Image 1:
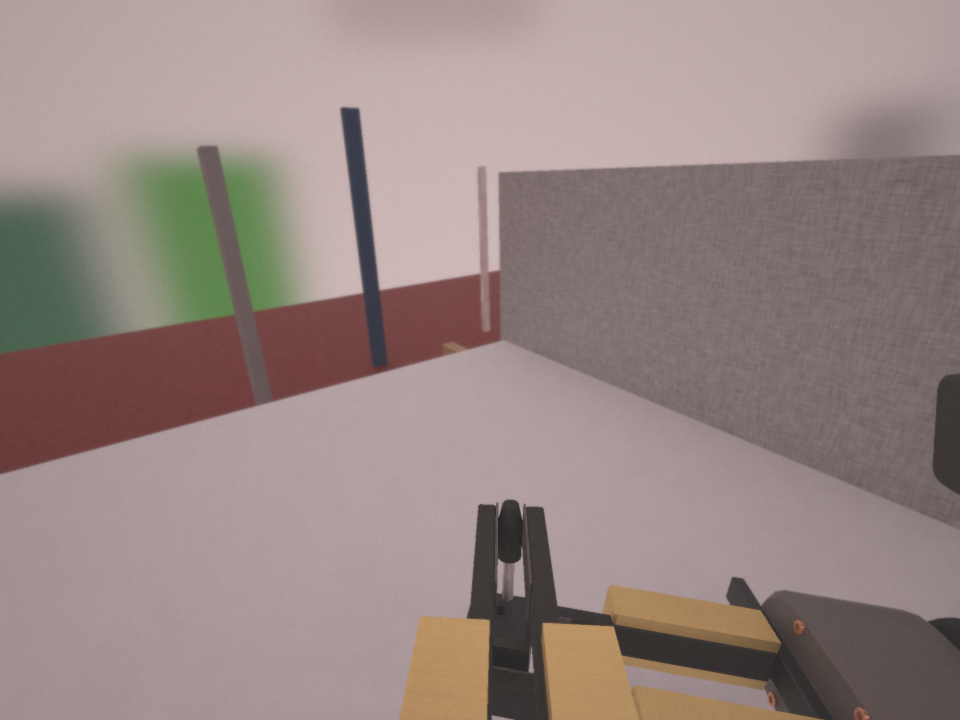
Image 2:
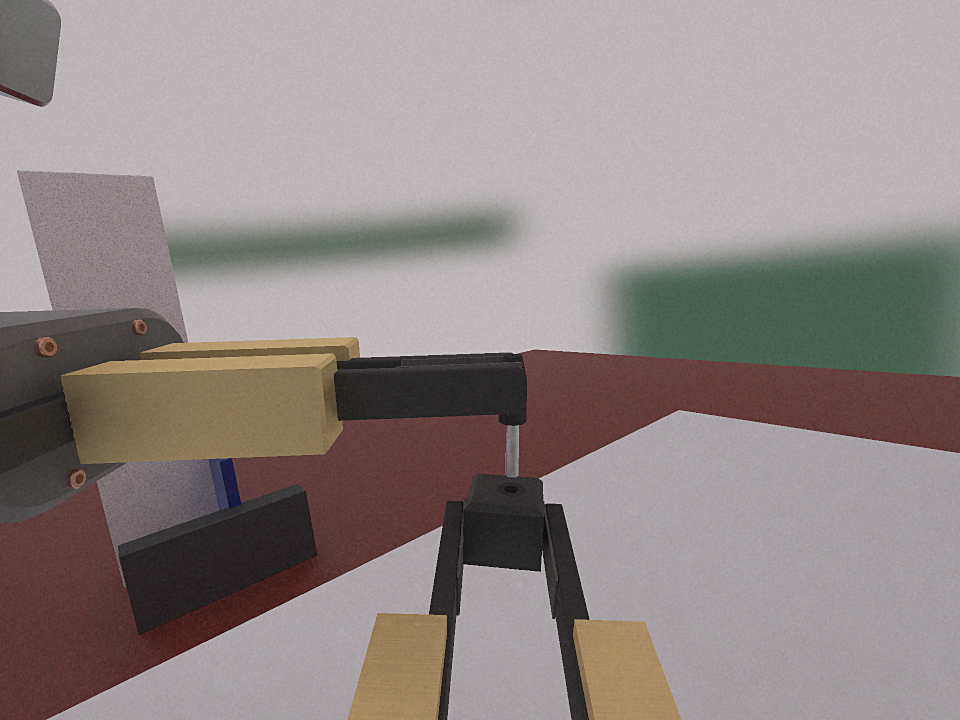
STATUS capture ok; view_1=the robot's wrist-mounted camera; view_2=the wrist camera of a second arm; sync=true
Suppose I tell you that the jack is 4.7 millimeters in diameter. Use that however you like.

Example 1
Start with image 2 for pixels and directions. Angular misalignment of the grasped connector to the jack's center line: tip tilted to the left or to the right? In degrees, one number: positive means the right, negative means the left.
2

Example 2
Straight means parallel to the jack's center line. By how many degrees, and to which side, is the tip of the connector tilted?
2° to the right

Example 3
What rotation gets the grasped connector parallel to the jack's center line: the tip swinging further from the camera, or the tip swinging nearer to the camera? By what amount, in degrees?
0°

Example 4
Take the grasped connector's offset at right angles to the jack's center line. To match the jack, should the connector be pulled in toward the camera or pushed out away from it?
Pushed out
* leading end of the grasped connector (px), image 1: (507, 597)
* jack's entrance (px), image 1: (499, 610)
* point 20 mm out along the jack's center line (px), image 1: (501, 562)
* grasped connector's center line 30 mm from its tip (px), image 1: (510, 525)
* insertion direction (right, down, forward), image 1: [-0.02, 0.97, 0.25]
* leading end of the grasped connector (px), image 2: (512, 476)
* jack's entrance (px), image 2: (511, 489)
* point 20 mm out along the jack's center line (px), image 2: (514, 429)
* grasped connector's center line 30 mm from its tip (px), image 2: (512, 382)
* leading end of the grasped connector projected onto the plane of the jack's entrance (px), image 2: (511, 493)
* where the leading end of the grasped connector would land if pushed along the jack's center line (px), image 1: (507, 611)
